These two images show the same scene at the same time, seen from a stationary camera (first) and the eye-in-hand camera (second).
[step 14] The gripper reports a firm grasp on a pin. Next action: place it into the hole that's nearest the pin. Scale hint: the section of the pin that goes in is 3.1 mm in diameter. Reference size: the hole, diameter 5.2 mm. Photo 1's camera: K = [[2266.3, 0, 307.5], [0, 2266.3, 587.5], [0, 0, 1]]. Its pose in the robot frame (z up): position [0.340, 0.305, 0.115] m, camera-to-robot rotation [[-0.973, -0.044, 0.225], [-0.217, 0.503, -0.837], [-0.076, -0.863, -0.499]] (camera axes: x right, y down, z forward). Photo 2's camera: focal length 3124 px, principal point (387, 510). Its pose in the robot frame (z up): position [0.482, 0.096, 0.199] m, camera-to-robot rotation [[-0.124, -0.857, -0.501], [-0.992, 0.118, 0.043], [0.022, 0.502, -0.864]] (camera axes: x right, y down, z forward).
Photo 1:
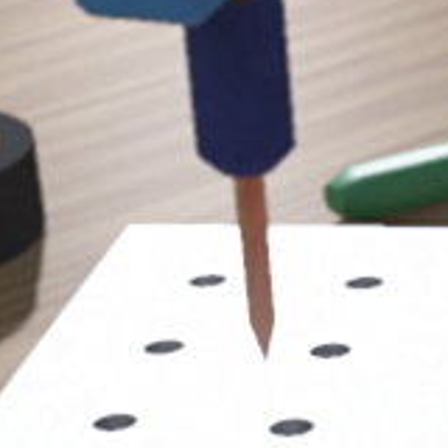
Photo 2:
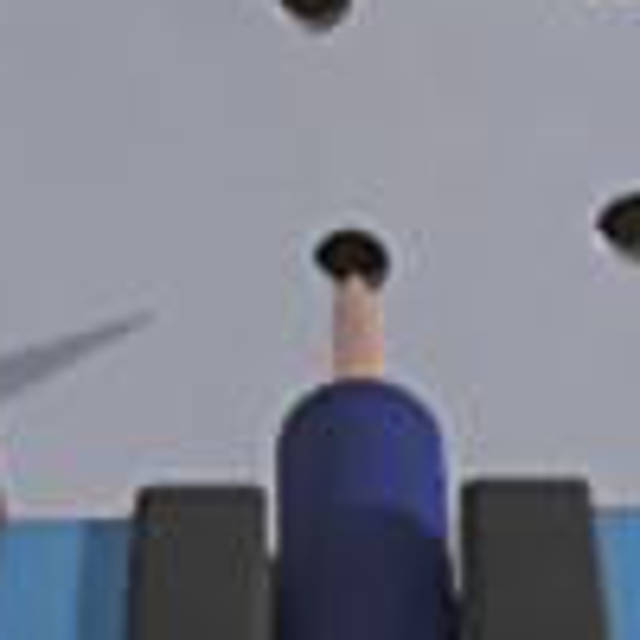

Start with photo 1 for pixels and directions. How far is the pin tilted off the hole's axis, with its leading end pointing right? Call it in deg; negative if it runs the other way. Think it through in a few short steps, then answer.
Leading end at (266, 363)
30 mm back along its center line: (238, 70)
If it were straight, that would be at (238, 70)
The difference has a component of 0.0 px left
At about 10.71 px/mm, that's 0.0 / 10.71 = 0.0 mm
Its back end leans asin(0.0 / 30) = 0° that way
Answer: 0
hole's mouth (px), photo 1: (291, 427)
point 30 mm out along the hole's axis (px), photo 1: (266, 142)
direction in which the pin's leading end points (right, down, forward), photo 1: [0.08, 0.86, 0.50]
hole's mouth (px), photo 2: (350, 264)
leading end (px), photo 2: (354, 279)
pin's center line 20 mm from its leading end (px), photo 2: (359, 431)
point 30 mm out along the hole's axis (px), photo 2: (356, 492)
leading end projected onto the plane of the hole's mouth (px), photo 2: (353, 233)
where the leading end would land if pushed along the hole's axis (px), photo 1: (271, 424)
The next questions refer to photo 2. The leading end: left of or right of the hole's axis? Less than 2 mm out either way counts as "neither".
neither
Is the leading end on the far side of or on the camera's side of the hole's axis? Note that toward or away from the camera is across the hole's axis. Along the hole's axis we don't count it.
camera's side
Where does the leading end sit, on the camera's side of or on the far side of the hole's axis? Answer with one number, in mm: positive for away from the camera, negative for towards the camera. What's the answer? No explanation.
-2.2
